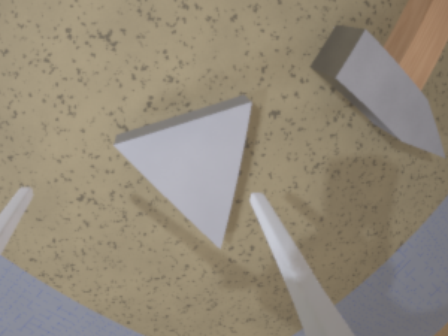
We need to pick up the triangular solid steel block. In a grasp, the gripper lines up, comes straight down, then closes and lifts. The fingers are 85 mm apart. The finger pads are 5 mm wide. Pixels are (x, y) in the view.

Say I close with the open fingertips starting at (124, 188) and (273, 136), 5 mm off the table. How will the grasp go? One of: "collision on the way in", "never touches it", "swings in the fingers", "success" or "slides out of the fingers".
success
